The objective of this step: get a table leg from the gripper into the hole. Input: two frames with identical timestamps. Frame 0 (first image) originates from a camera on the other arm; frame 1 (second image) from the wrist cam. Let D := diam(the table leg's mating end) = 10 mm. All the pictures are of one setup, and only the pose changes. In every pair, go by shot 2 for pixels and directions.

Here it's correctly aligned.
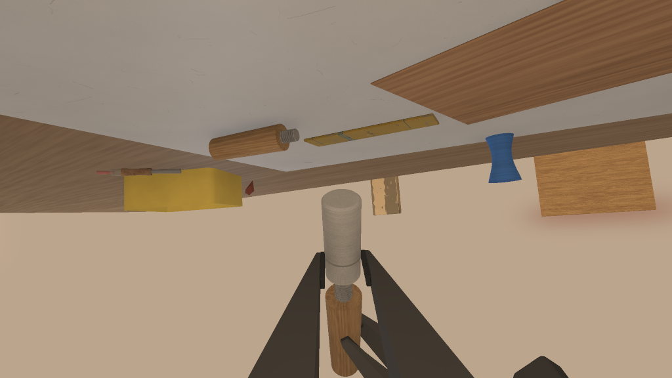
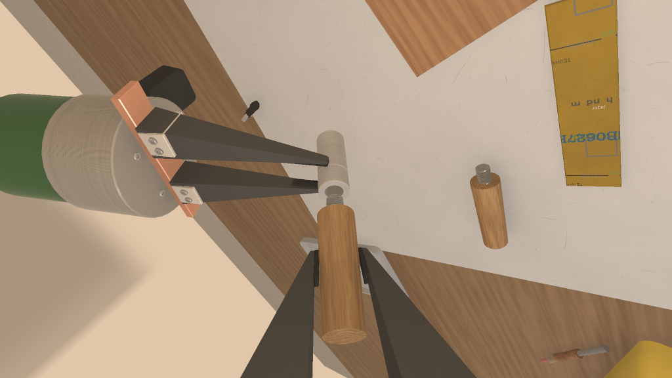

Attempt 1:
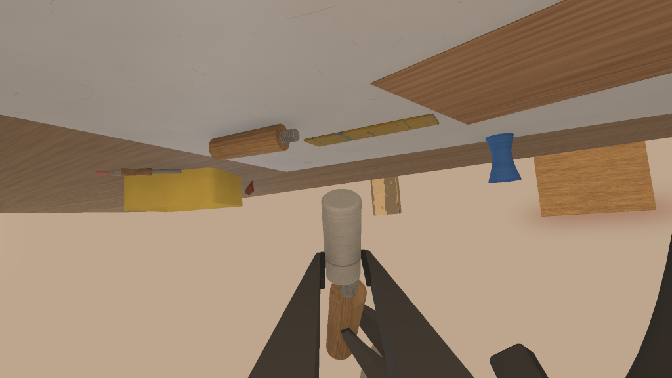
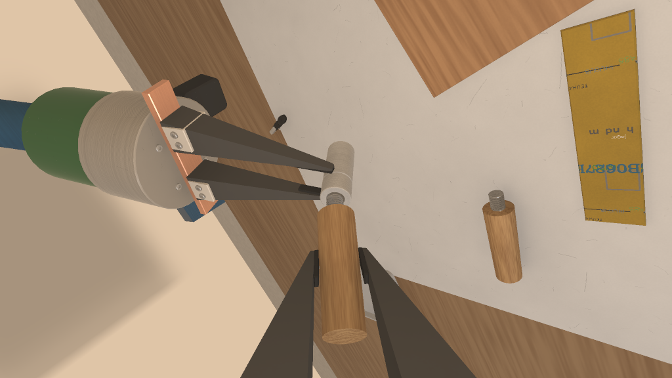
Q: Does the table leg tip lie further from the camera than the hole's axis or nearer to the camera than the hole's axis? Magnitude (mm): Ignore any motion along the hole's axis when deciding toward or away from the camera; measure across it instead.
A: 4 mm nearer
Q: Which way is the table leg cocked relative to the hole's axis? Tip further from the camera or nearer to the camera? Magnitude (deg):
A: 4 deg nearer
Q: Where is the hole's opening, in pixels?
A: [335, 198]
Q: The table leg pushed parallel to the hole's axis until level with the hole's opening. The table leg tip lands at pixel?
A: [335, 194]
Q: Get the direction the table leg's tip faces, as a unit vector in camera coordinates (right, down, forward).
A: [-0.06, -0.74, 0.67]

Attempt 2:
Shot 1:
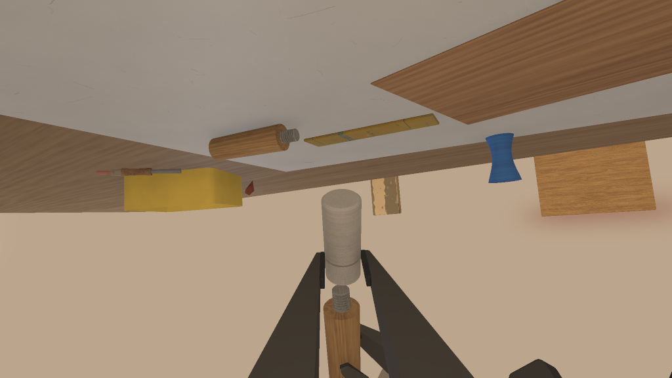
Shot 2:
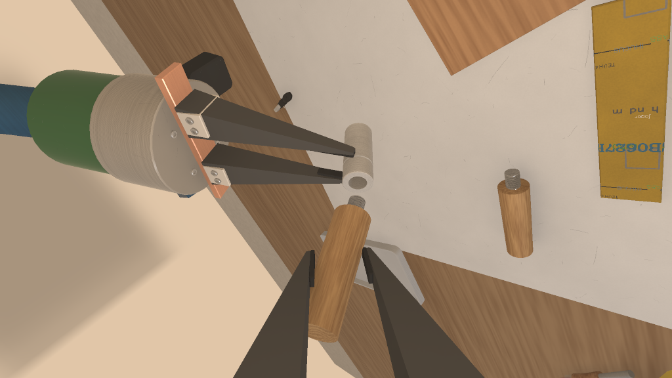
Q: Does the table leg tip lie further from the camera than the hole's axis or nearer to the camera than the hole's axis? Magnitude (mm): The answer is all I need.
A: 2 mm further
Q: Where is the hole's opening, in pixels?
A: [357, 183]
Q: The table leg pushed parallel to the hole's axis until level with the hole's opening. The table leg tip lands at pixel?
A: [357, 184]
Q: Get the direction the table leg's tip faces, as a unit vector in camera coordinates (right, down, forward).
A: [0.27, -0.72, 0.64]

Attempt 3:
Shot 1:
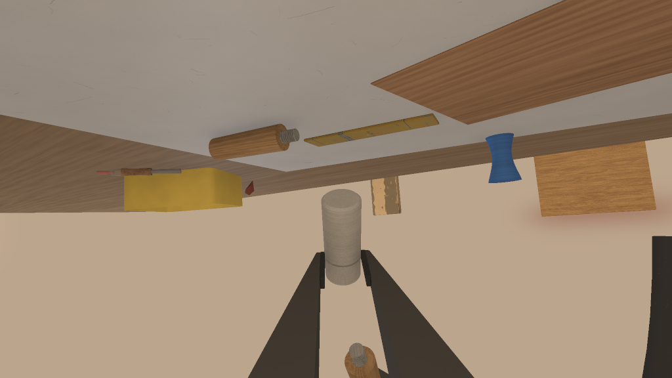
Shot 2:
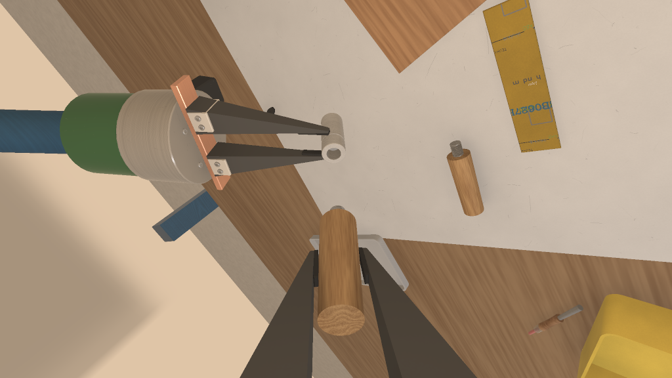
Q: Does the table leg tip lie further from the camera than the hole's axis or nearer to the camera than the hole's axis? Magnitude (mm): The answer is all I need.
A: 7 mm nearer
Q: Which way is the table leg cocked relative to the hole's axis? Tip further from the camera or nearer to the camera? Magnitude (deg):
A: 11 deg further
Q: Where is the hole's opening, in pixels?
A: [333, 153]
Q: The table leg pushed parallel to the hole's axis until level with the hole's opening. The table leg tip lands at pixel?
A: [333, 145]
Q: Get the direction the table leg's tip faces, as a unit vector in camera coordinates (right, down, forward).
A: [-0.01, -0.51, 0.86]

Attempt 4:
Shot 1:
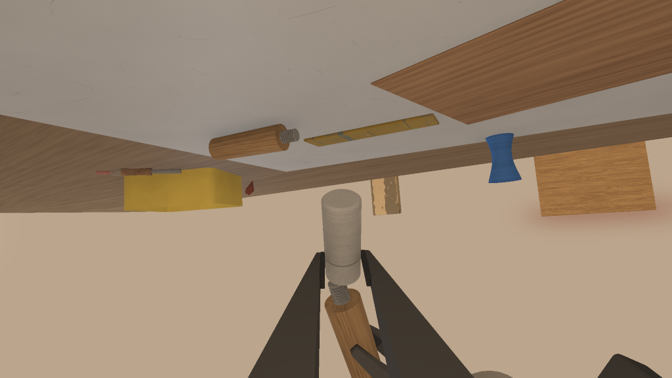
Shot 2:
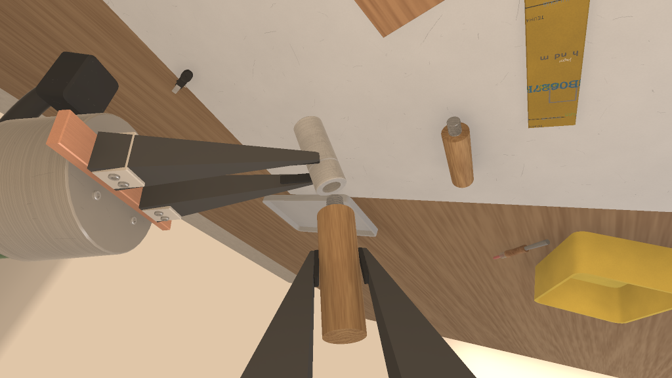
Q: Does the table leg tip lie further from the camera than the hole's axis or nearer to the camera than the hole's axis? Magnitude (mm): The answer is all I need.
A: 4 mm further
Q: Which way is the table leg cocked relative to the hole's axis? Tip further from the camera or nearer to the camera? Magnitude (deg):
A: 17 deg further
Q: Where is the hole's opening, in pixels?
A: [331, 187]
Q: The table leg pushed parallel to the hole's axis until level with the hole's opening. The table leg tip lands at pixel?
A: [331, 190]
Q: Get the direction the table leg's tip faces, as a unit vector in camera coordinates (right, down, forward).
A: [-0.06, -0.74, 0.67]
